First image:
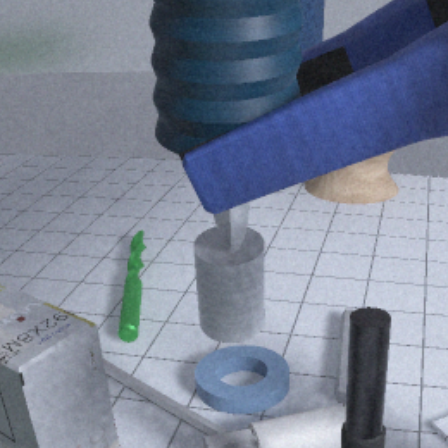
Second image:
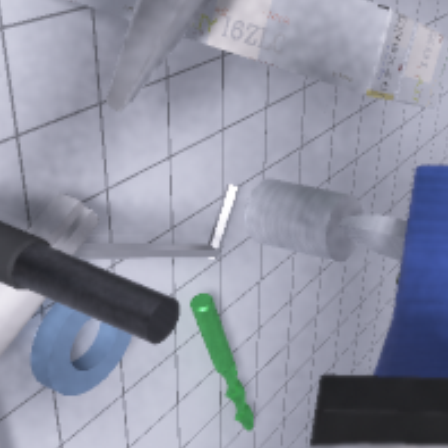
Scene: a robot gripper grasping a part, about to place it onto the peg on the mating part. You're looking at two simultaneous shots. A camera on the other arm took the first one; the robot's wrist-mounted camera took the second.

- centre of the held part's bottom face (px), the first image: (232, 321)
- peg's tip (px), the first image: (370, 317)
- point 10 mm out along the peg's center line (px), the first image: (373, 275)
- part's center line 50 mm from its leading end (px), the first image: (226, 87)
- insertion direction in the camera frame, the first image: [-0.06, 0.88, 0.48]
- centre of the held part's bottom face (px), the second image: (265, 210)
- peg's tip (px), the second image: (163, 320)
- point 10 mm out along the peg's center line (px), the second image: (210, 340)
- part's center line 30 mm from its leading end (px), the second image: (395, 239)
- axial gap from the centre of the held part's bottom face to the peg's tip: 2.7 mm
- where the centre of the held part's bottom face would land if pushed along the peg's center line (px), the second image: (253, 206)
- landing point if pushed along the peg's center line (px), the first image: (232, 333)
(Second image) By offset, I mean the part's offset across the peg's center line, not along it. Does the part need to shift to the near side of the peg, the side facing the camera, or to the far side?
near
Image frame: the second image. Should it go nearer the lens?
Yes
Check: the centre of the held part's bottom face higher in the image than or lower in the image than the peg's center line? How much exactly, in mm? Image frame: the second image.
higher, 26.4 mm
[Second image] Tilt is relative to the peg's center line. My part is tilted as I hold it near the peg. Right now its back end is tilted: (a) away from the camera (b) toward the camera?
b
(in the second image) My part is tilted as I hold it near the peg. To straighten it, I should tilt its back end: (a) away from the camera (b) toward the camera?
a
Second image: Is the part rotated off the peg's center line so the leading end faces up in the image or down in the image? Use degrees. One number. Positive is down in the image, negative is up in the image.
6
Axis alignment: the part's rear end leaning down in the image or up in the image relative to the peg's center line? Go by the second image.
up
